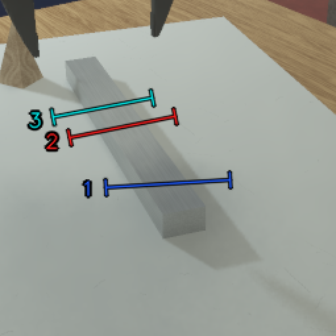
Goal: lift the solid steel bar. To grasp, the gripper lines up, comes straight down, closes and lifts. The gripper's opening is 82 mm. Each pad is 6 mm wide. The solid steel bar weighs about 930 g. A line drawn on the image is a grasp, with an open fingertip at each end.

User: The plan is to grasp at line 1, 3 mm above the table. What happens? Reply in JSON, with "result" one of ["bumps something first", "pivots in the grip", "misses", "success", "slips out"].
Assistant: {"result": "pivots in the grip"}
